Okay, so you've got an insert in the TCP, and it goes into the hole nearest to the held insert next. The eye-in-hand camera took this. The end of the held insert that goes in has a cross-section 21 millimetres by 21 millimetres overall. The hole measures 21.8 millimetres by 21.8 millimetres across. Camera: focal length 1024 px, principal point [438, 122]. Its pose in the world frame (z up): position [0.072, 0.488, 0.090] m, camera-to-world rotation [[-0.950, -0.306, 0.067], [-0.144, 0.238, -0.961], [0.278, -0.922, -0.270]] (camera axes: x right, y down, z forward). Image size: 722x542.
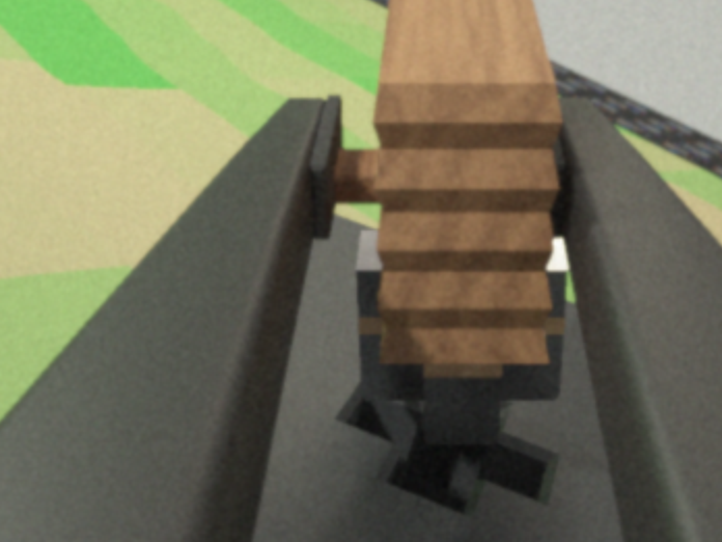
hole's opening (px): [450, 437]
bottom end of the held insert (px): [459, 379]
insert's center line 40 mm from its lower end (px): [463, 33]
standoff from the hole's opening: 6 mm
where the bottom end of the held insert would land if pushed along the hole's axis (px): [444, 424]
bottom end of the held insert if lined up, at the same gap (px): [465, 391]
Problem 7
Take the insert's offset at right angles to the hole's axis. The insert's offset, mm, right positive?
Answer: -1 mm
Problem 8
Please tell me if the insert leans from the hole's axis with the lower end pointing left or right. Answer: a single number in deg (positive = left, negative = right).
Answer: -14.0
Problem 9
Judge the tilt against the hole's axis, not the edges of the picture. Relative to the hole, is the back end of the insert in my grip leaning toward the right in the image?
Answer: No
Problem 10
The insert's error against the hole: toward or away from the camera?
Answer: Away
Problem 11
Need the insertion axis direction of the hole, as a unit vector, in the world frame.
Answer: [0.00, 0.00, -1.00]
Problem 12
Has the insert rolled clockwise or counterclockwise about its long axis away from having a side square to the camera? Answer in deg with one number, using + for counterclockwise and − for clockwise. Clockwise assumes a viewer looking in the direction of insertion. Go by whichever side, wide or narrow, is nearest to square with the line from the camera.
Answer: +1.5
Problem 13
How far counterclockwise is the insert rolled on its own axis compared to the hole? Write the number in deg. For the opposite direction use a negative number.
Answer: +15.2
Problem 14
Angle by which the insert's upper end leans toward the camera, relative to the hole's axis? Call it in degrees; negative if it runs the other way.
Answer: +11.8
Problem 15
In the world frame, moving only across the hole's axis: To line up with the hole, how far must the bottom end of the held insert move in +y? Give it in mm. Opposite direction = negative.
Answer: +2
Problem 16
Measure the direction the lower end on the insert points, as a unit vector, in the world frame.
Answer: [-0.25, -0.19, -0.95]
